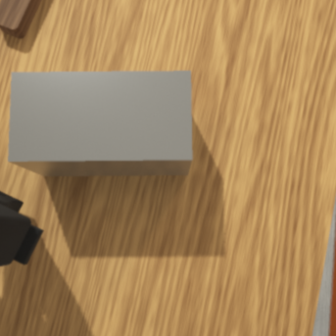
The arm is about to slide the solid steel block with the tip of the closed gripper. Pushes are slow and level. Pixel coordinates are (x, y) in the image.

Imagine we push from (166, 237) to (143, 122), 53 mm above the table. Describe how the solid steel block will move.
It slides, and turns counterclockwise by about 30° (seen from above).

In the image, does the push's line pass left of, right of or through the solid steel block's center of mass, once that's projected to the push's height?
Right of it

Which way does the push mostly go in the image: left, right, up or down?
up
